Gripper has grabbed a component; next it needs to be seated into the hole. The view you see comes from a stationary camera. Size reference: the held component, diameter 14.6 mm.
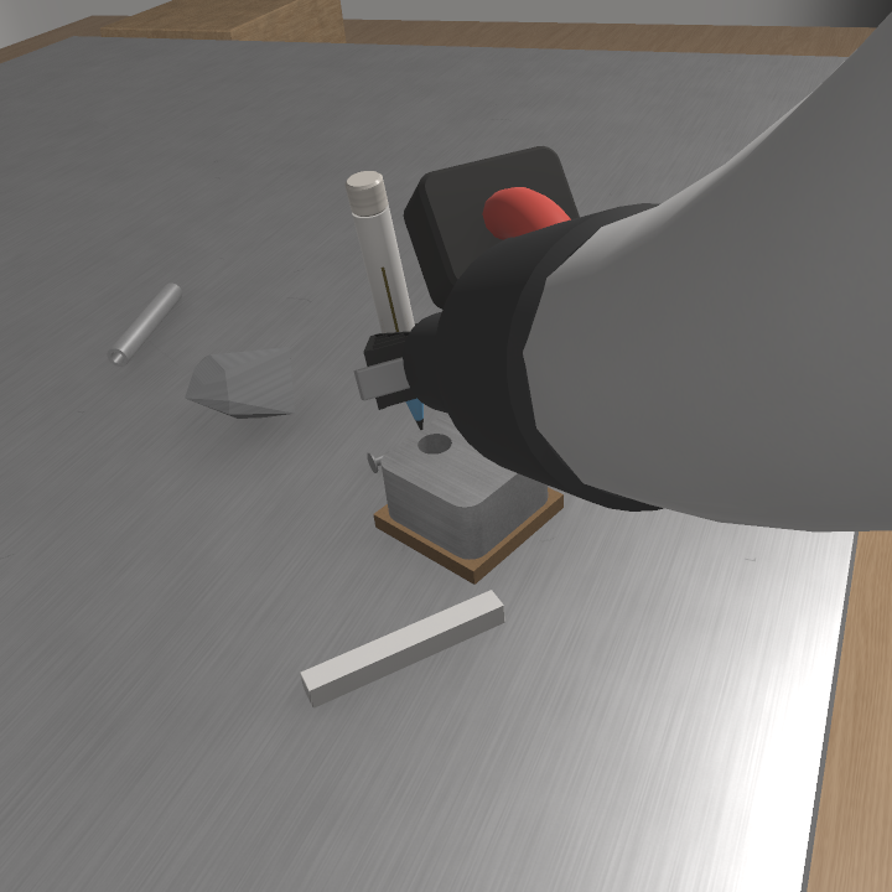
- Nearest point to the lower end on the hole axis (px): (433,435)
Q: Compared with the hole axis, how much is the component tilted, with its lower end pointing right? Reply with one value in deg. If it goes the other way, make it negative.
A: 5
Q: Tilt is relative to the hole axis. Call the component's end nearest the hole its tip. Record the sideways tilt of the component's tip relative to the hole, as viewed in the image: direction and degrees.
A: Right, 5°
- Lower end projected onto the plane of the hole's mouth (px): (422,437)
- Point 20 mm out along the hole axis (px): (430,408)
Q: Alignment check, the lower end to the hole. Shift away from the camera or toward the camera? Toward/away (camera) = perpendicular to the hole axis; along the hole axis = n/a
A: Toward
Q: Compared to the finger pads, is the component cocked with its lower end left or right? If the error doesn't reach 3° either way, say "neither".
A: Right
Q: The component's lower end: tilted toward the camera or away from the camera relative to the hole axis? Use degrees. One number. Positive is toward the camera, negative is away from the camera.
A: -4
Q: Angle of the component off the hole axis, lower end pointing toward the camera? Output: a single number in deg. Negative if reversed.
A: -4
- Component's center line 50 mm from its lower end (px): (401,342)
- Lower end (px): (421,429)
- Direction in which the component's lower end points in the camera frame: [0.16, 0.73, 0.66]
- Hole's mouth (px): (434,443)
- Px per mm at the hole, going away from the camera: 1.3
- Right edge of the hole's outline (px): (451,441)
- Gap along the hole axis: 0.46 cm
